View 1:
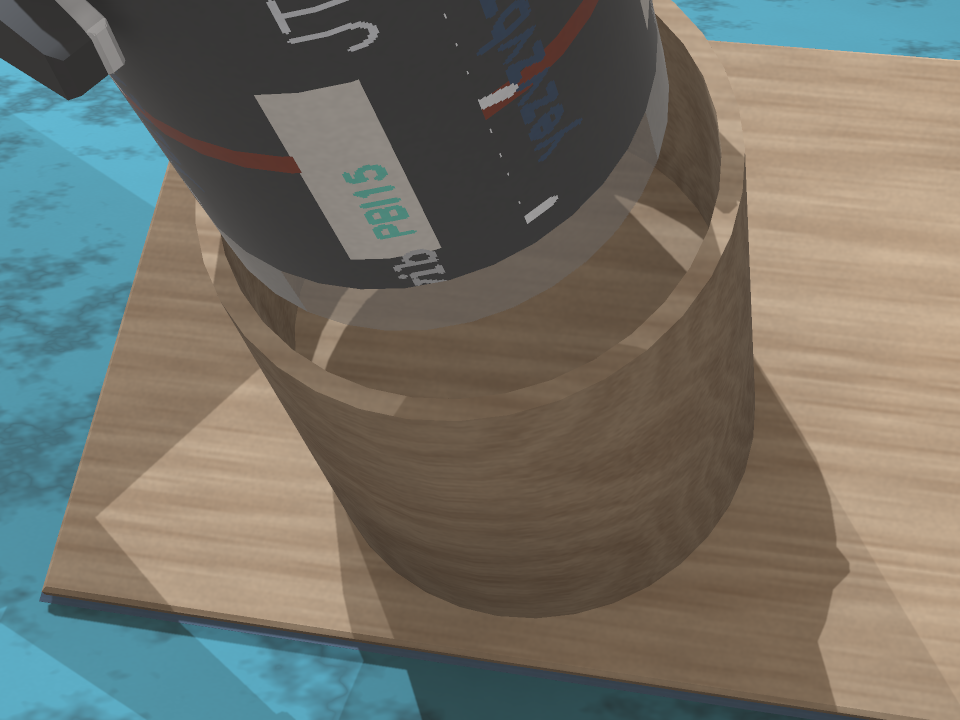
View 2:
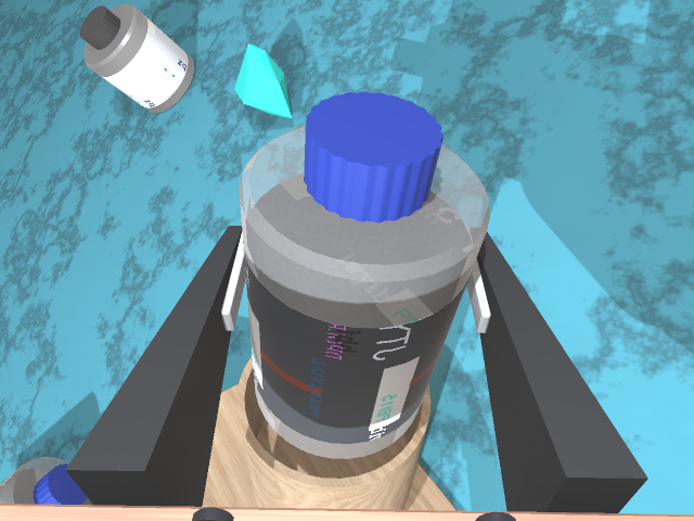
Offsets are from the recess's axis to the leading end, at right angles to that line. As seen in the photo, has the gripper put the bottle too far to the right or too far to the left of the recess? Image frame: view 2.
It has put it too far to the right.
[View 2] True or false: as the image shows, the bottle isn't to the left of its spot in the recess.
True
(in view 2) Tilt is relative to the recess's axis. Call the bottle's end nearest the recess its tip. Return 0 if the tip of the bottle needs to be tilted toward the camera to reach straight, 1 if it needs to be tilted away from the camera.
0
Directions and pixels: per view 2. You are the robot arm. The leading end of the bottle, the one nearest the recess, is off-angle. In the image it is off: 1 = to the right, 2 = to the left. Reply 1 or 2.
2
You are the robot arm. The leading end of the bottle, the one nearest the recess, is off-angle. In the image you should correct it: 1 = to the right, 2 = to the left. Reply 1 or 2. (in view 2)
1
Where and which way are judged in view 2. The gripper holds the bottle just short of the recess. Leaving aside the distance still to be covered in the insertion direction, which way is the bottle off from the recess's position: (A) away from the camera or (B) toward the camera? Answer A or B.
B
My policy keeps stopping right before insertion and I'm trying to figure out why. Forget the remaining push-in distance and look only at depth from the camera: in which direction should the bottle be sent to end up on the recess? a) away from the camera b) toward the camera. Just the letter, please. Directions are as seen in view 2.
a
